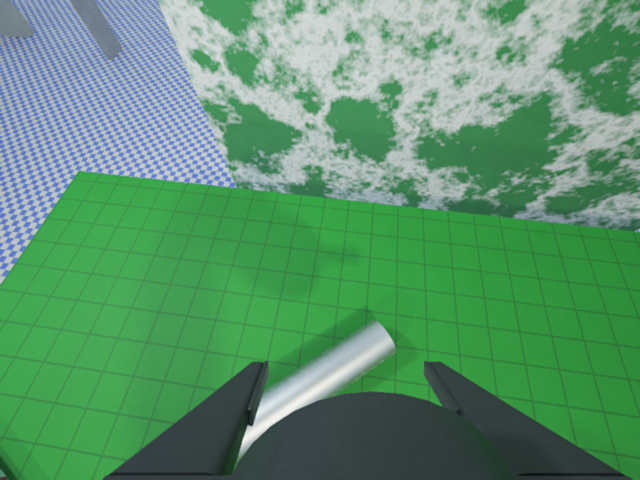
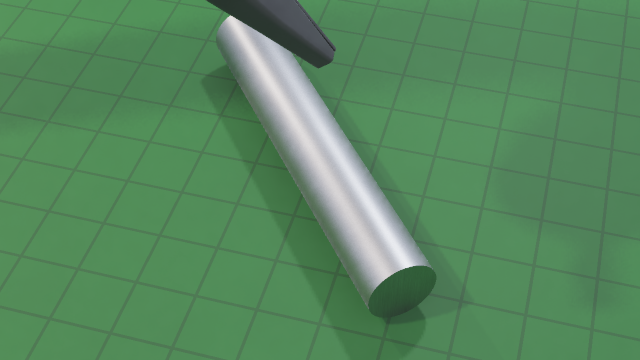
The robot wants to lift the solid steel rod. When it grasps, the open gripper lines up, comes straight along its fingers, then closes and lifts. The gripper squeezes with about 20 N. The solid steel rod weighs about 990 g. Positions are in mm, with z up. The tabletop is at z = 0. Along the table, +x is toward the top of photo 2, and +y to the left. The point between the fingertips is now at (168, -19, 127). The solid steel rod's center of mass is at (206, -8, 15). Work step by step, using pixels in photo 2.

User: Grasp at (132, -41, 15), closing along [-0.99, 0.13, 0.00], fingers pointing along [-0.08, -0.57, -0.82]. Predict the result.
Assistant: Open fingertips: (386, 343) and (400, 215)
Their height above the table: 15 mm
Way in: a finger hits the solid steel rod at (370, 191).
Answer: A finger hits the solid steel rod on the way in.
